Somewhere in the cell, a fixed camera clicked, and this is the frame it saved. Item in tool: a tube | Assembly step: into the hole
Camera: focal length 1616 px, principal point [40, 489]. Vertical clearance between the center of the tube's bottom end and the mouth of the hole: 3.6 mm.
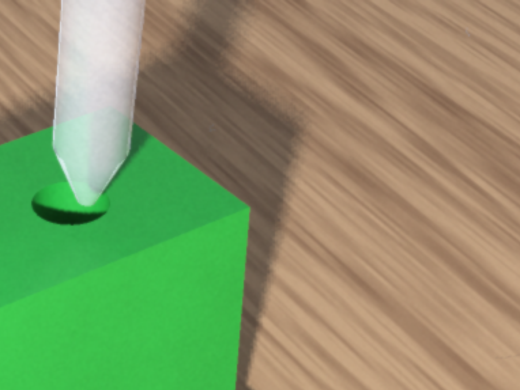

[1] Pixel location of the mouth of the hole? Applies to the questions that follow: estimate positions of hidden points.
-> [70, 203]
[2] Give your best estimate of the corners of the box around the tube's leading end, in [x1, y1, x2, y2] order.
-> [77, 193, 95, 205]
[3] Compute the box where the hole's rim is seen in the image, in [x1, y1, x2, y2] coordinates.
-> [31, 181, 110, 225]
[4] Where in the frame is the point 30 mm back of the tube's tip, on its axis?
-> [102, 14]
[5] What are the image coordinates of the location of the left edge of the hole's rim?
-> [31, 203]
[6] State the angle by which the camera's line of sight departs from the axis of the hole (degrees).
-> 57°
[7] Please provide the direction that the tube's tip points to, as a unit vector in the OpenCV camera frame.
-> [-0.04, 0.65, 0.76]
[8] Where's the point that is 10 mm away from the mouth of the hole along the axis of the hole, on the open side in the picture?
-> [70, 142]
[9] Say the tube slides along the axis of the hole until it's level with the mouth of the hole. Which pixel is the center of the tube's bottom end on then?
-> [86, 221]
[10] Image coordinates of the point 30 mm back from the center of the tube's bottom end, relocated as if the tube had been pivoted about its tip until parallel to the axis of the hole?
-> [86, 1]
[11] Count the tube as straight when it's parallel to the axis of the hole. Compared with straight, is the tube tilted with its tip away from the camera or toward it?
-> It's tilted with its tip away from the camera.
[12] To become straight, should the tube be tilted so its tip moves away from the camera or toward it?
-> It should be tilted so its tip moves toward the camera.
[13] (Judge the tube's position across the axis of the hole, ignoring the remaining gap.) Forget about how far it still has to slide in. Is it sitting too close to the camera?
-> Yes
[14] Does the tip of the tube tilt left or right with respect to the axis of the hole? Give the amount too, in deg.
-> Left, 4°
